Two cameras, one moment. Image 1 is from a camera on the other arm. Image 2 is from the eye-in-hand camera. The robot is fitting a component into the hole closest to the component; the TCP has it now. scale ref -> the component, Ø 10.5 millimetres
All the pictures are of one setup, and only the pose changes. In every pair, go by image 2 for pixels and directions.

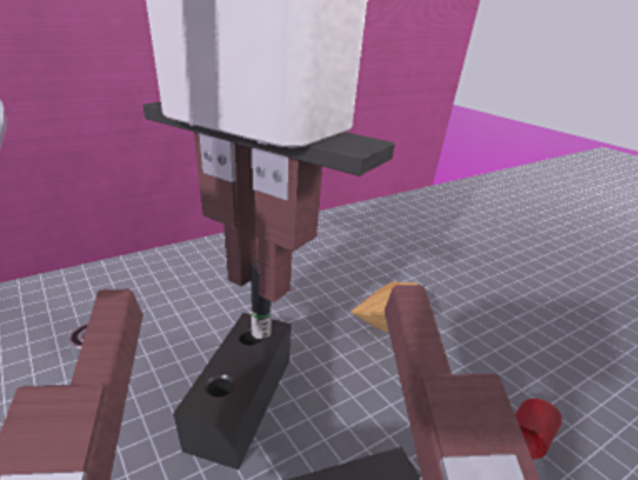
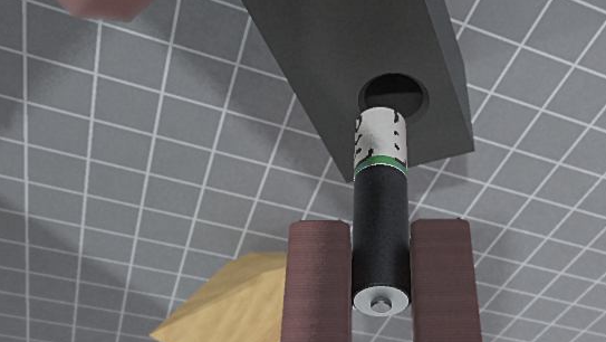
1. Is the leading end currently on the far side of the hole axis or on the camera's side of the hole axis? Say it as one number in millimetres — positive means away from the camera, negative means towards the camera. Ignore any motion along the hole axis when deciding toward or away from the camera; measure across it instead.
6.1
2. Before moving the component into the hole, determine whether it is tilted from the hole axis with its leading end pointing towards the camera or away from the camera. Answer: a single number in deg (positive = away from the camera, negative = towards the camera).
0
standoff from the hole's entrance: 0.2 mm

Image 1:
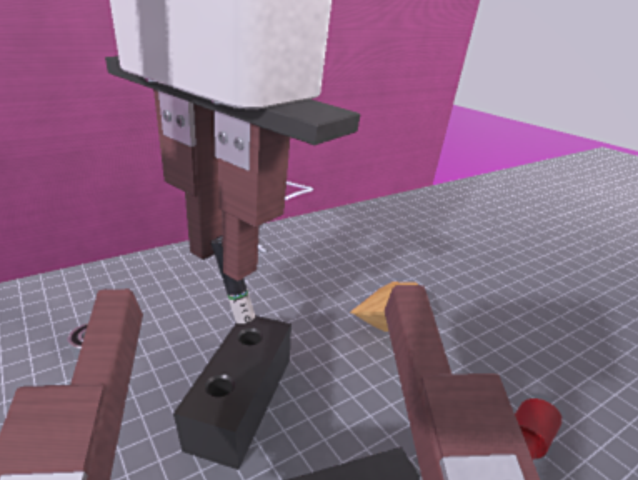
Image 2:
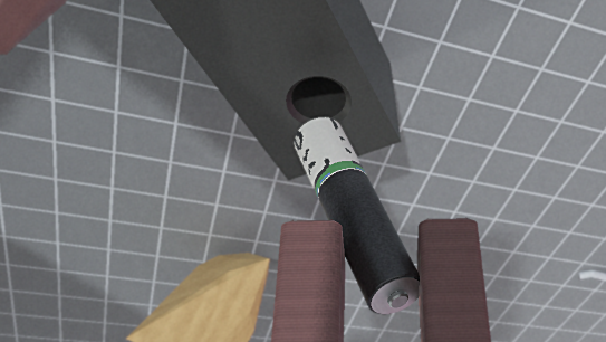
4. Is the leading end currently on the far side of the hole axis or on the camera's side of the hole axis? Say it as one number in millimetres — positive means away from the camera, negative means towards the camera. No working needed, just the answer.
-3.2
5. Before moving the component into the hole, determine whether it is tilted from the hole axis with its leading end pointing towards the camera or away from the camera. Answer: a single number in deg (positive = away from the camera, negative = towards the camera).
3
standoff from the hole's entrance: 14.7 mm

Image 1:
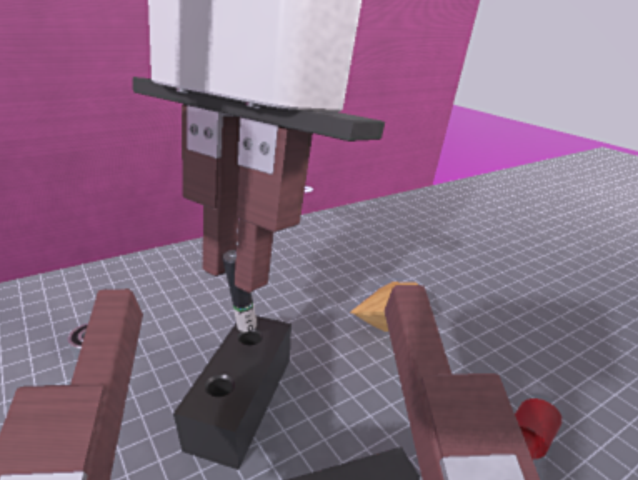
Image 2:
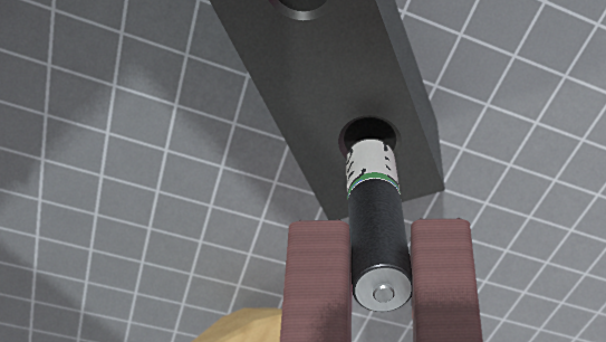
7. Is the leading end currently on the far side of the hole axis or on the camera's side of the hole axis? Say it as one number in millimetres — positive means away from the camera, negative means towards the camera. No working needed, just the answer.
-1.8
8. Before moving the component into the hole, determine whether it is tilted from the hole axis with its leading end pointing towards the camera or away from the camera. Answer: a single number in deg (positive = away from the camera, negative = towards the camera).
7
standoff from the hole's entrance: 9.2 mm

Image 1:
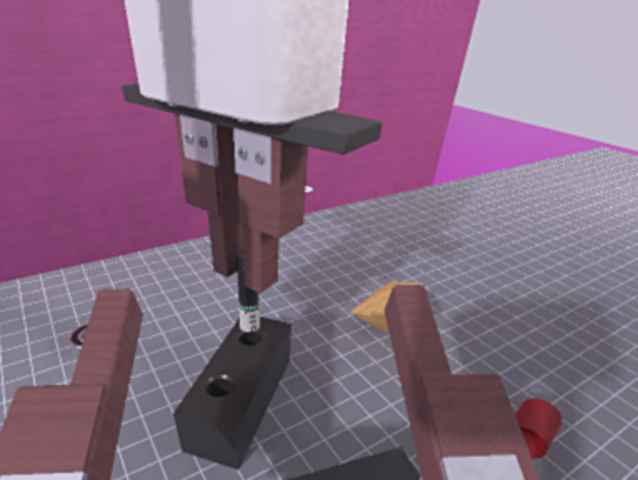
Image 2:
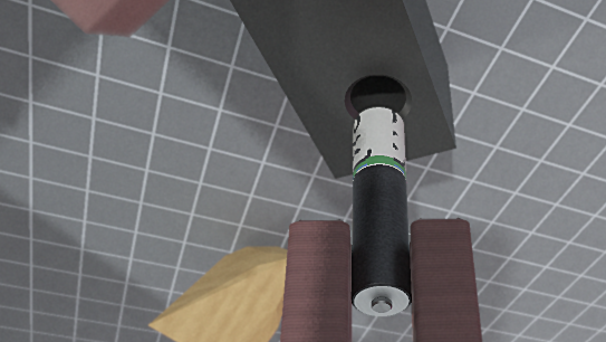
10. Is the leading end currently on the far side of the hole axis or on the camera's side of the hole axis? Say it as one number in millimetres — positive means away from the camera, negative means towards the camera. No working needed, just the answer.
0.0
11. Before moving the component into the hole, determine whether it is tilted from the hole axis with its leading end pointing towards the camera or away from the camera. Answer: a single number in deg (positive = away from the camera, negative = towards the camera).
0
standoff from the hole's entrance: 7.4 mm
